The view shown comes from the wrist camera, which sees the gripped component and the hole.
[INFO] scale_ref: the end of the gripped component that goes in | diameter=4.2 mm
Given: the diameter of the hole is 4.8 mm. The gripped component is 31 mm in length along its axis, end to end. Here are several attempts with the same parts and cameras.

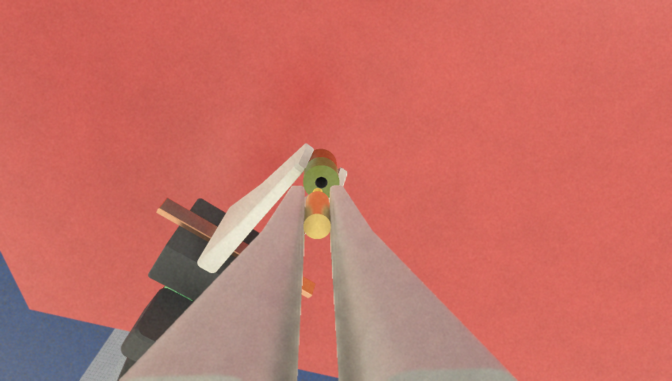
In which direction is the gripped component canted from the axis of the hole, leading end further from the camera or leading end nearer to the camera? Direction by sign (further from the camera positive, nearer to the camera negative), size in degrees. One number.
+3
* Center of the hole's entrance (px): (321, 182)
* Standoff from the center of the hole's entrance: 11.1 mm

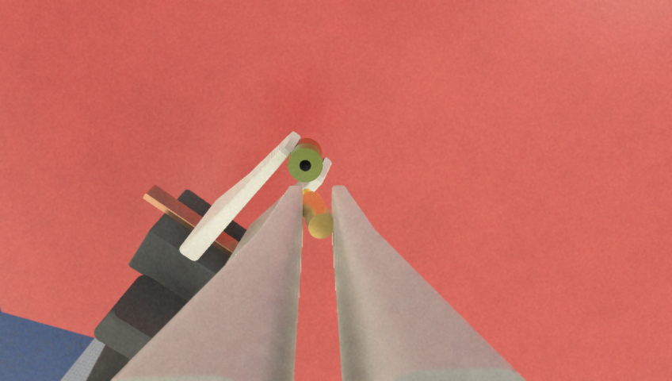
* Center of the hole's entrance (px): (305, 165)
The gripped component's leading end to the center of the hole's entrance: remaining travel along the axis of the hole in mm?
Unclear when looking along the axis: probably 9 to 26 mm. A look from the side would settle it.

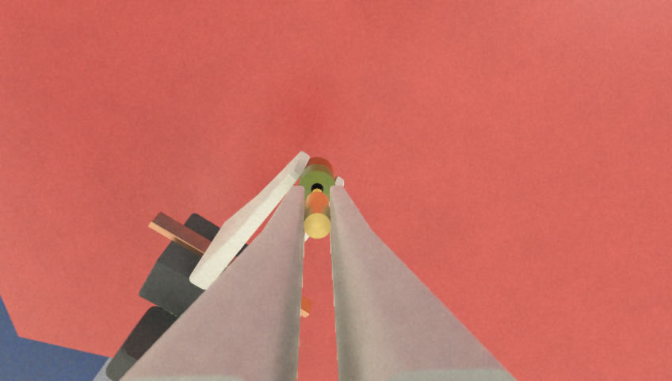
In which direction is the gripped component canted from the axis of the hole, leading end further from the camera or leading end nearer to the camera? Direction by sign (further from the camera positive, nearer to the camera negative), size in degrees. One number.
0
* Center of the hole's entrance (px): (317, 189)
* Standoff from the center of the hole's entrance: 5.5 mm

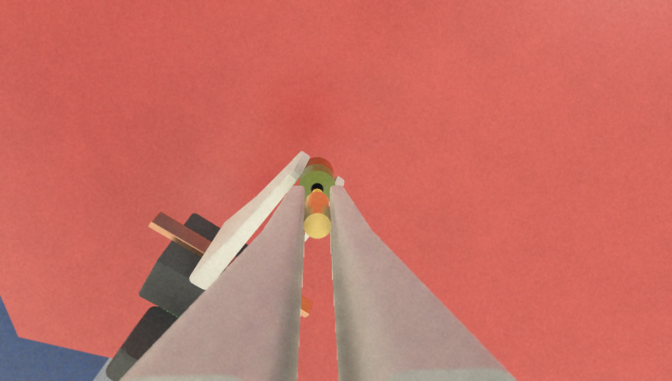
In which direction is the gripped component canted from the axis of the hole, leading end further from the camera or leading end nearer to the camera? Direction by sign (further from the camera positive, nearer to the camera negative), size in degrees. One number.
0
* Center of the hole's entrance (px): (317, 189)
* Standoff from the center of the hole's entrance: 5.7 mm

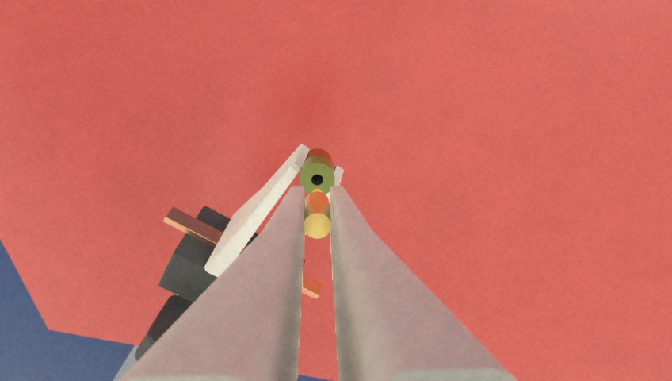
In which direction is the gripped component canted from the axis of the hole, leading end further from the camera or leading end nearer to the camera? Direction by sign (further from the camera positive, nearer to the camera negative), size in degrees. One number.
+2
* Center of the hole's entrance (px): (317, 179)
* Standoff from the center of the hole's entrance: 16.2 mm
